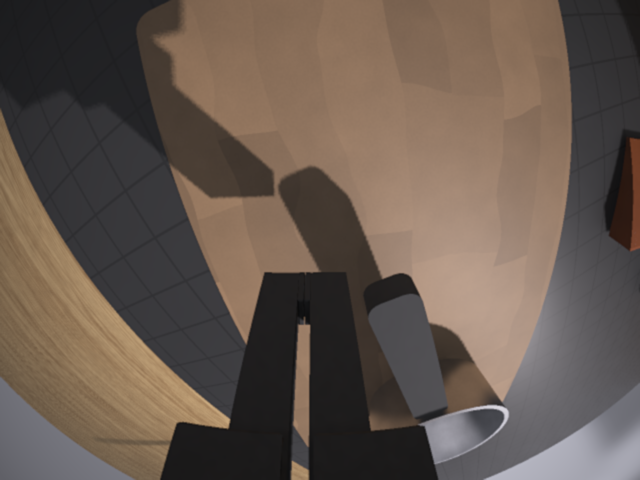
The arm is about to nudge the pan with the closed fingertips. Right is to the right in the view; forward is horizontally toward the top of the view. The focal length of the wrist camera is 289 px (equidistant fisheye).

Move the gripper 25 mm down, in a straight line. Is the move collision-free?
Yes.

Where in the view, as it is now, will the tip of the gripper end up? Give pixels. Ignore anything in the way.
(306, 251)
